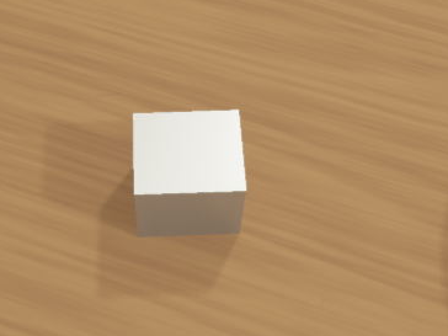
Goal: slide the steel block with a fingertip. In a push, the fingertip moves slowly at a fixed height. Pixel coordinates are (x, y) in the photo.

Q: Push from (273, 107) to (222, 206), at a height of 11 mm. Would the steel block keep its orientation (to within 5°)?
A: No
